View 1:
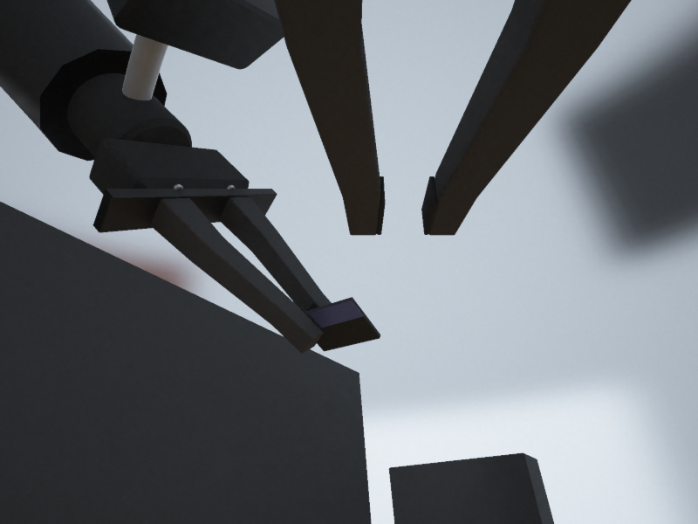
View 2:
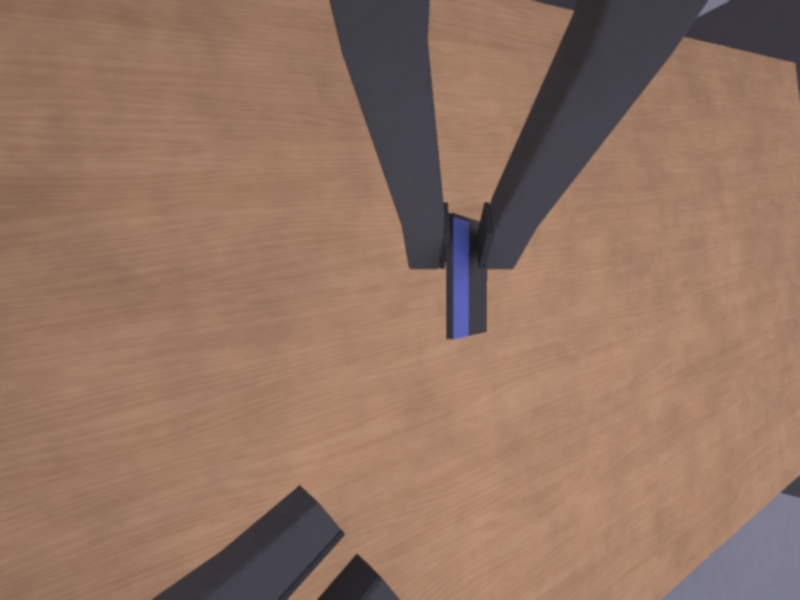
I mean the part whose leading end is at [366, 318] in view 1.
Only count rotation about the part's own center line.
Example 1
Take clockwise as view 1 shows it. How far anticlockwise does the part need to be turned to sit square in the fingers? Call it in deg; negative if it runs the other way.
-31
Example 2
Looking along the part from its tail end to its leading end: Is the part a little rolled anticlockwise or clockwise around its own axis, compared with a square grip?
clockwise
